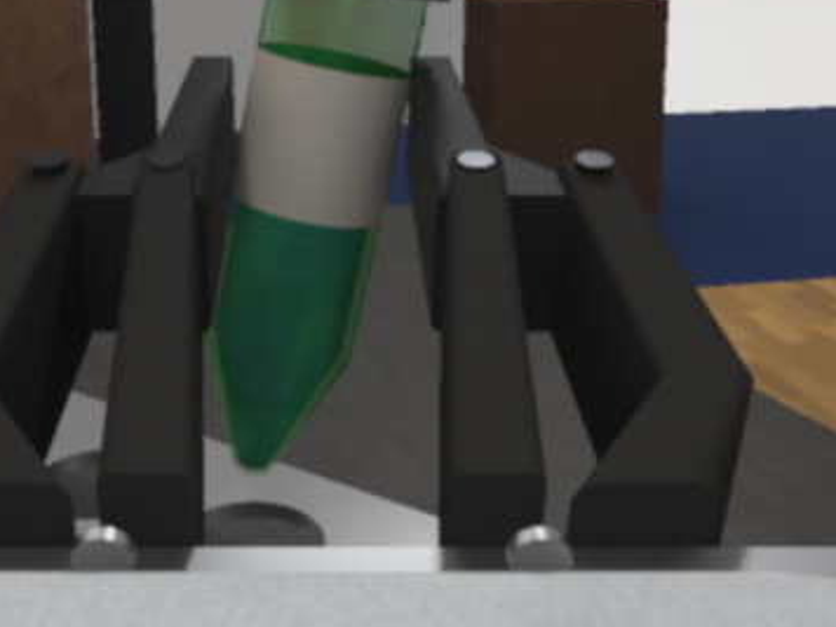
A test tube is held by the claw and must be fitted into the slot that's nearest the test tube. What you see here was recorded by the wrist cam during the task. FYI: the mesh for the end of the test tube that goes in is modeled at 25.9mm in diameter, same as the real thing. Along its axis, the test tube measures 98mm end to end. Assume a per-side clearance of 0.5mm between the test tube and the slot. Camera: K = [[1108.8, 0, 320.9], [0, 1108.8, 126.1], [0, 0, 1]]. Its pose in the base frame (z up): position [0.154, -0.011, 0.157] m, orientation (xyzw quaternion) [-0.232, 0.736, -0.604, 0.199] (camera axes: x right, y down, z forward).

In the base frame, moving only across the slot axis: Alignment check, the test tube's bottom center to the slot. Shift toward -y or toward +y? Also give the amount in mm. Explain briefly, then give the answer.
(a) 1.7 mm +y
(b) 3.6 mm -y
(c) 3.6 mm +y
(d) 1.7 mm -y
Move to the right ≈ -1.1 mm, along [-0.77, -0.64, 0.00]
Move away from the viewer ≈ -3.8 mm, along [0.64, -0.77, 0.00]
y: -1.1 × -0.64 + -3.8 × -0.77 = 3.6 mm
Final answer: c

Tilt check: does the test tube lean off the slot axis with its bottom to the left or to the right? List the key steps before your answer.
Bottom at (251, 465)
50 mm back along its center line: (307, 192)
If it were straight, that would be at (244, 187)
The difference has a component of 63.2 px to the right
At about 6.02 px/mm, that's 63.2 / 6.02 = 10.5 mm
Its tail end leans asin(10.5 / 50) = 12° that way, so its bottom points to the left
Final answer: Left

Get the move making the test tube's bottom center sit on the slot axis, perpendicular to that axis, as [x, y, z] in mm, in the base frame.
[-1.6, 3.6, 0.0]

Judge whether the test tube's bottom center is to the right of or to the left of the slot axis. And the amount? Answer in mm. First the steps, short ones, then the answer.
Bottom at (251, 465), slot at (247, 542)
Gap along the axis ≈ 12.4 mm
Pushed straight in, it lands at (253, 530)
Its miss has a component of 6.1 px to the right
Scale that way ≈ 5.73 px/mm
Offset = 6.1 / 5.73 = 1.1 mm
Final answer: Right, 1.1 mm

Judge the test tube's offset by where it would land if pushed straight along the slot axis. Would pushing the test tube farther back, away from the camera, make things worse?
Yes

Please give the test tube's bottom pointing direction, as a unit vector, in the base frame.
[0.17, 0.13, -0.98]

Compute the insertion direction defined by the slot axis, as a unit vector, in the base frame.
[0.00, 0.00, -1.00]
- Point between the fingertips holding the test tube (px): (321, 114)
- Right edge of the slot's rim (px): (324, 537)
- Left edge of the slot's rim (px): (169, 546)
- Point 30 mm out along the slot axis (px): (243, 379)
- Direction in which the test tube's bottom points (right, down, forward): [-0.20, 0.96, 0.18]
